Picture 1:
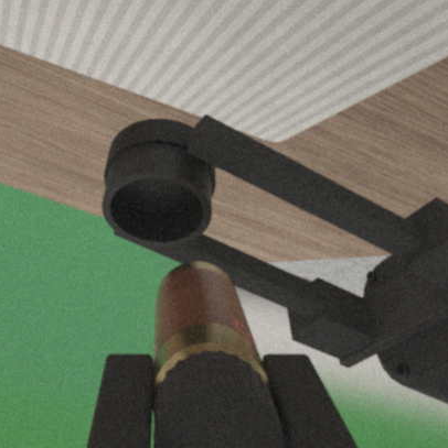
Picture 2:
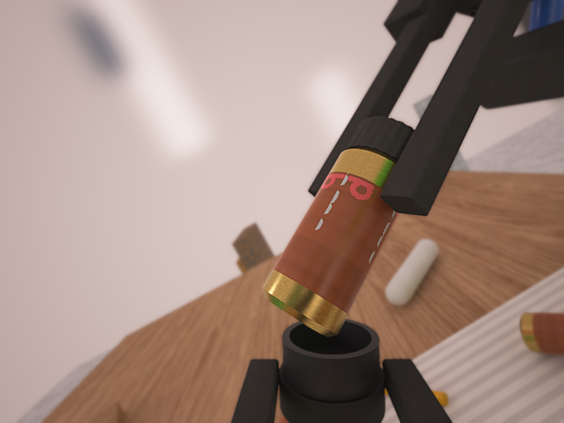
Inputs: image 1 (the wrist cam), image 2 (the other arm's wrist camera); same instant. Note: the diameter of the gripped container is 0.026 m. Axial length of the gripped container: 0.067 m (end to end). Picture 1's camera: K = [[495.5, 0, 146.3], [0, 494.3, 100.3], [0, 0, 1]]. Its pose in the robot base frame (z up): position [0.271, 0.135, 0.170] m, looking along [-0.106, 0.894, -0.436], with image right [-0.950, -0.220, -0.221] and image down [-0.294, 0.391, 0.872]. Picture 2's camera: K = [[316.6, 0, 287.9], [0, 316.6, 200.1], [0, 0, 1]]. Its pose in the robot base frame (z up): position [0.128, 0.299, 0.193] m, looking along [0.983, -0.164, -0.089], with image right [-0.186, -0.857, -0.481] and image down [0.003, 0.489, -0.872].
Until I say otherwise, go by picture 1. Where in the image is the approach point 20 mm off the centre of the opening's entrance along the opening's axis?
(151, 265)

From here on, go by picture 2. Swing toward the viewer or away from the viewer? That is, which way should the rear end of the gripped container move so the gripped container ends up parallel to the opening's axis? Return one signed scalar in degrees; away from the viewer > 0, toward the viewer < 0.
-19

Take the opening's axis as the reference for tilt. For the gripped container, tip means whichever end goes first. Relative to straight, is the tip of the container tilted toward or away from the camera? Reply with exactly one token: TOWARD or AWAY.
TOWARD

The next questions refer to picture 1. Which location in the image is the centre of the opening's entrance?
(156, 212)

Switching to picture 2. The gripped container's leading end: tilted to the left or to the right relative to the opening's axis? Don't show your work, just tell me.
Left

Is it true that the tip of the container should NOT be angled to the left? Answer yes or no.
yes

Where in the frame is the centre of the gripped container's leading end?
(295, 316)

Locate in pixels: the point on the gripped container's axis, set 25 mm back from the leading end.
(335, 243)

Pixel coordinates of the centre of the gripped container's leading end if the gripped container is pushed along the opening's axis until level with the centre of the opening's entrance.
(297, 368)

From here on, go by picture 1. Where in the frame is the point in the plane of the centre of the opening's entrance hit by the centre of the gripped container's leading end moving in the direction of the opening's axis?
(196, 258)

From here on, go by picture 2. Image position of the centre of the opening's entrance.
(329, 334)

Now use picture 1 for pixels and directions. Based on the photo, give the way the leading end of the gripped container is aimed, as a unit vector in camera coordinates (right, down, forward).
[0.04, -0.02, 1.00]

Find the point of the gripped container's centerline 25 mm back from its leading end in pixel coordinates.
(202, 338)

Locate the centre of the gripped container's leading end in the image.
(196, 299)

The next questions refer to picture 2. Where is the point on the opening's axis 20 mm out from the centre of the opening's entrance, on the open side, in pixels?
(328, 280)

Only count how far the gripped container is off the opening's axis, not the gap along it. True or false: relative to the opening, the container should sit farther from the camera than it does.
True

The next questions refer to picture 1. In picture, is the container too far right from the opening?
Yes

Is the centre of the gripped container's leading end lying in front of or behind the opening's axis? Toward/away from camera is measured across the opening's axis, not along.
Behind

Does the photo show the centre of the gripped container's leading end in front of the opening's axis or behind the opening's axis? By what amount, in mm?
22.2 mm behind
